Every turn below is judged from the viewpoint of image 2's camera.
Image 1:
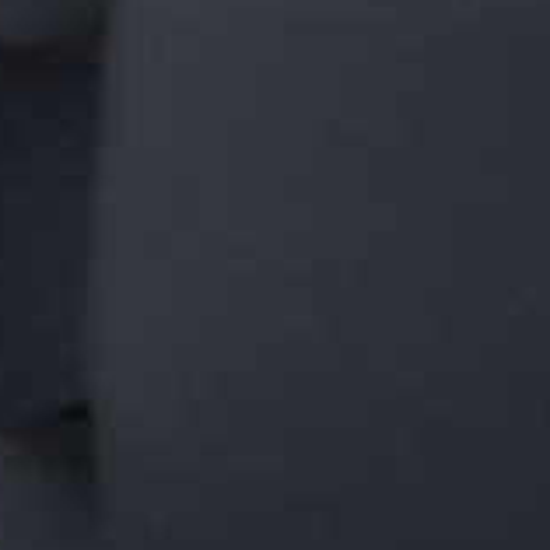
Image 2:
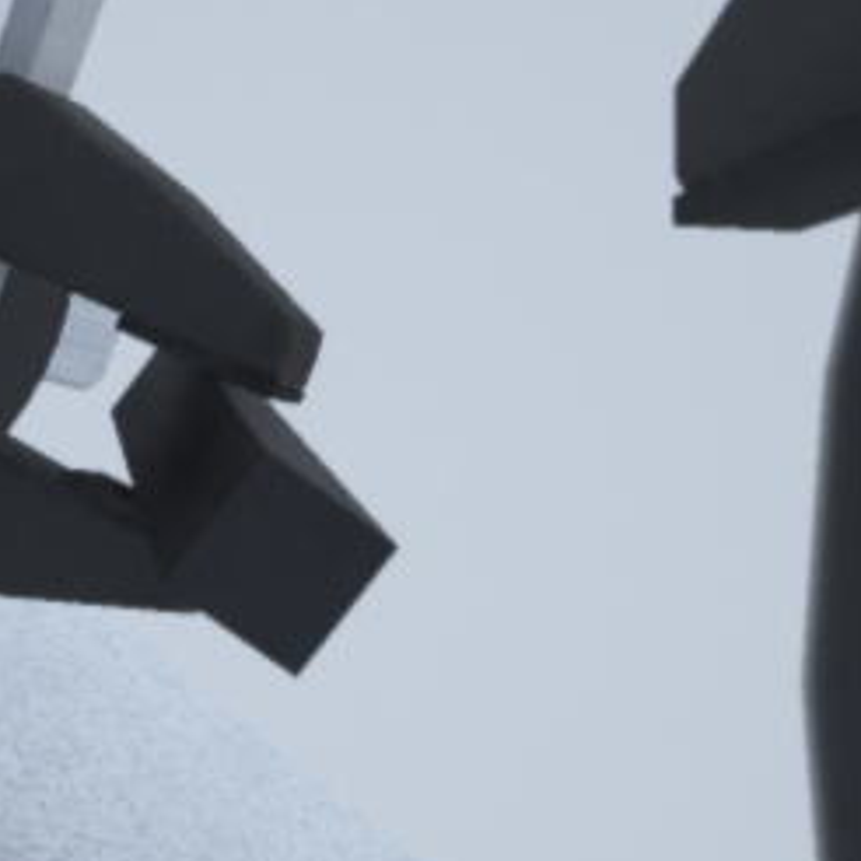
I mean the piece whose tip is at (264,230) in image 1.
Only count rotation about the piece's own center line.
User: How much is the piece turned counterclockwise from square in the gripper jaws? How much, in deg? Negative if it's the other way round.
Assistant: -16
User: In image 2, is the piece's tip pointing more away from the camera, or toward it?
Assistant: toward
